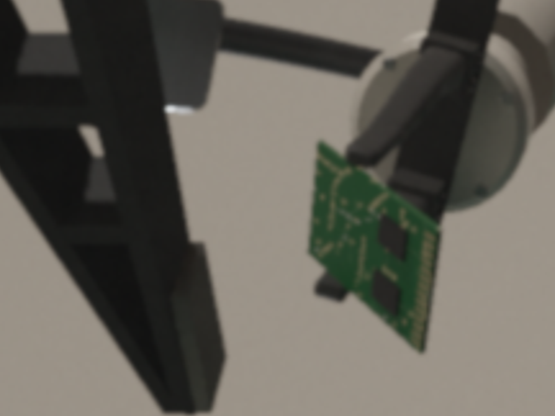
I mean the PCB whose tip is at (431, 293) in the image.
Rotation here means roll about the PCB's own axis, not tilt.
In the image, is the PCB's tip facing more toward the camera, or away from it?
toward
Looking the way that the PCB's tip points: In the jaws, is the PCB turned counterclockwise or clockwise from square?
clockwise
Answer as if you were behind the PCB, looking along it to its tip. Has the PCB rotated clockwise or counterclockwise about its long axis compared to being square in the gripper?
clockwise
